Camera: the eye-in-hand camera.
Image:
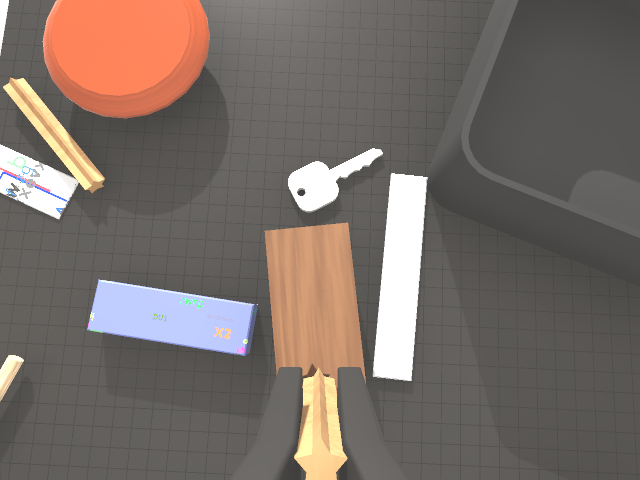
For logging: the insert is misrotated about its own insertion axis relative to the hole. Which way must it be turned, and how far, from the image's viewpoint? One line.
counterclockwise 6 degrees
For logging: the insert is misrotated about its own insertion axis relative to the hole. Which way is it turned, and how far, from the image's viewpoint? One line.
clockwise 6 degrees
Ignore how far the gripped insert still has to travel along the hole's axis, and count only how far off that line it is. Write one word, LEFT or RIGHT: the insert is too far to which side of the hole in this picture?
RIGHT
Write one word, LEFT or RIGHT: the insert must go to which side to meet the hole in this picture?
LEFT
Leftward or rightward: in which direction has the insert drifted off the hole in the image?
Rightward
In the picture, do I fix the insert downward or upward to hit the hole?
Fix it downward in the picture.
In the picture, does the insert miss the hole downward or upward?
It misses upward in the picture.
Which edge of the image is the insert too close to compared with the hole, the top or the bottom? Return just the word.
top
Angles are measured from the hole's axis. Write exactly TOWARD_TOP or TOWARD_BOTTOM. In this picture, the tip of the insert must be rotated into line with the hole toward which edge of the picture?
TOWARD_BOTTOM
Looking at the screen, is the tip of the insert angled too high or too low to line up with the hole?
Too high
